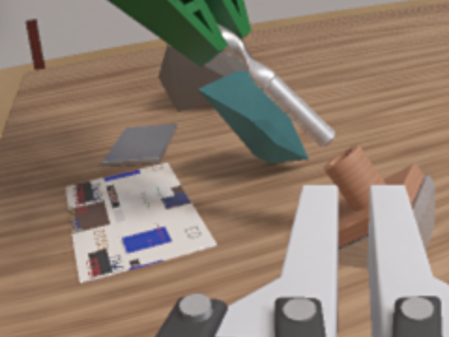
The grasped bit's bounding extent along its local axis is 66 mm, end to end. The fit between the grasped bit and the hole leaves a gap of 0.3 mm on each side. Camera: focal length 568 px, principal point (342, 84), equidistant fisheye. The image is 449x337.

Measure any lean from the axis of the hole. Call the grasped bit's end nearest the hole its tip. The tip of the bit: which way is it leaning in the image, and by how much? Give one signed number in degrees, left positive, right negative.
-11°
